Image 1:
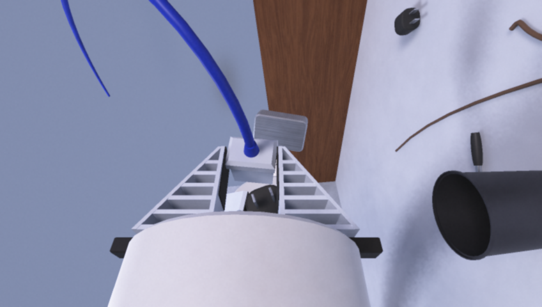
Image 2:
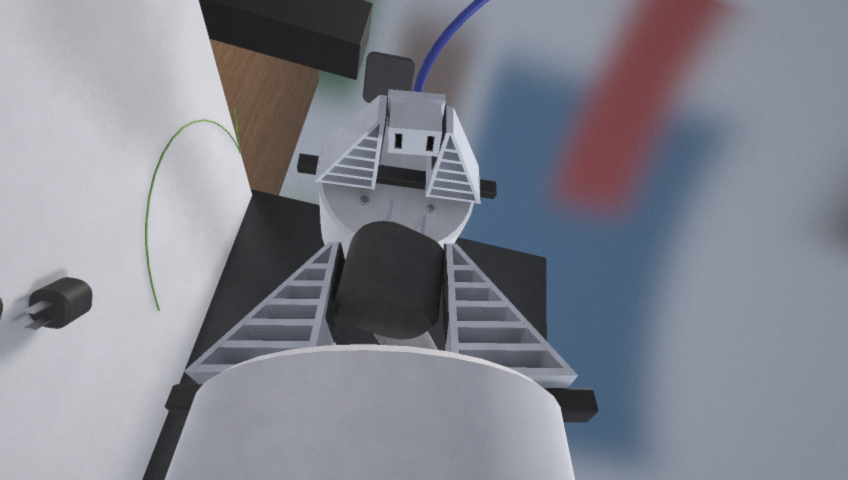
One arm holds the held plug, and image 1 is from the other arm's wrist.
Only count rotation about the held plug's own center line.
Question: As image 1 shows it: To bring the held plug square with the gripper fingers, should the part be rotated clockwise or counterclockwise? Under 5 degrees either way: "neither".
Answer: Clockwise
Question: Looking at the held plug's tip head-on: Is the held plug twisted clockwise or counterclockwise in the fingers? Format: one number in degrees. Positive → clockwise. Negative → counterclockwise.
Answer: -29.8
